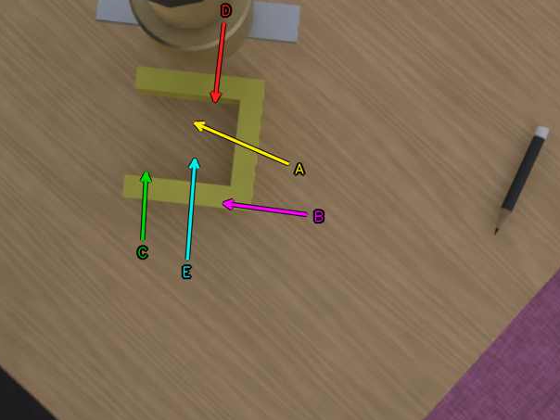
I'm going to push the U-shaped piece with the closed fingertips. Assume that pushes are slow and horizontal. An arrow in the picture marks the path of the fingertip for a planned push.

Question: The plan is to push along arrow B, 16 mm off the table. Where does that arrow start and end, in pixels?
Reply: From (306, 214) to (224, 203)

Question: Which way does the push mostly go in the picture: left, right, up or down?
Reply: left

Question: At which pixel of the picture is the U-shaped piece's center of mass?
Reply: (208, 141)

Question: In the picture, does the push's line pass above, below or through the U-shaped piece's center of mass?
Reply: Below it

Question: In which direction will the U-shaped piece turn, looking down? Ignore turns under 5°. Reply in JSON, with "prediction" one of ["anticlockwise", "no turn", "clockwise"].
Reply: {"prediction": "clockwise"}
